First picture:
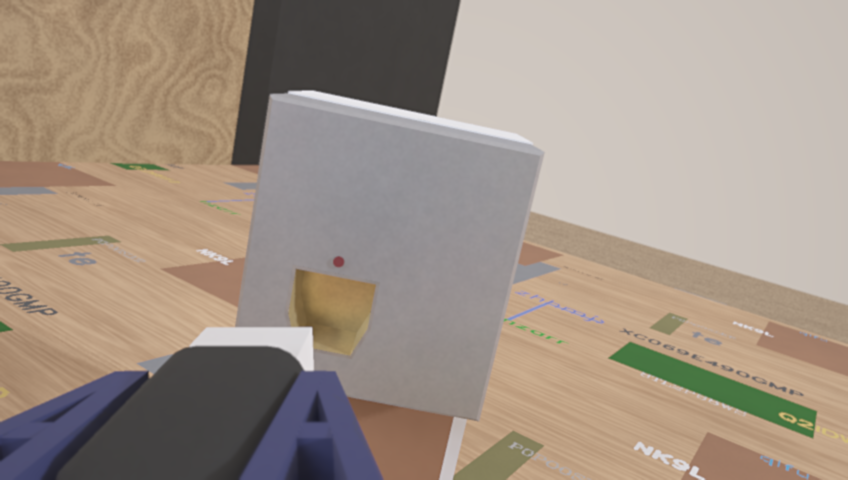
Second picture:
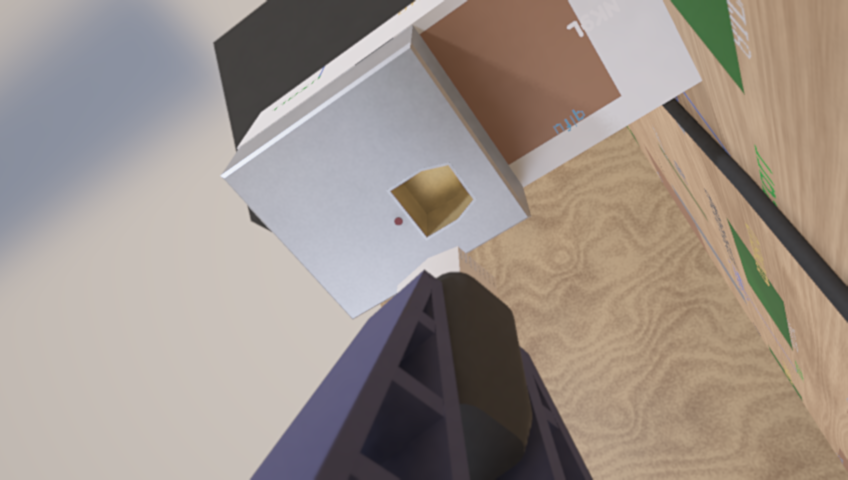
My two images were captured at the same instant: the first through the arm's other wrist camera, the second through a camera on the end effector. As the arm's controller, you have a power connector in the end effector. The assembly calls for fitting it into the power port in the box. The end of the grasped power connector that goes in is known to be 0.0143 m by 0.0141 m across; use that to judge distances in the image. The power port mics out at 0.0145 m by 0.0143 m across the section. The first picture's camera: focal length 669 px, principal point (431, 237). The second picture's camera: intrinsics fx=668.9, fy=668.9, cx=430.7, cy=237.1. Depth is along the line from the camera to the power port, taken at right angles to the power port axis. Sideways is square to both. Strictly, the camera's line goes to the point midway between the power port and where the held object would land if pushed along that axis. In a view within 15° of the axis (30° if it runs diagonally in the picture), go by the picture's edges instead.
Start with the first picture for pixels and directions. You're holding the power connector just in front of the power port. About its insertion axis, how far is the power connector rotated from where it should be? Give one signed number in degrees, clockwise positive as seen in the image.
-11.7°

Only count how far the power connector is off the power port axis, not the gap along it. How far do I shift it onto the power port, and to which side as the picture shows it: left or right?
4.9 mm to the right

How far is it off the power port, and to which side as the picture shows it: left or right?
4.9 mm to the left
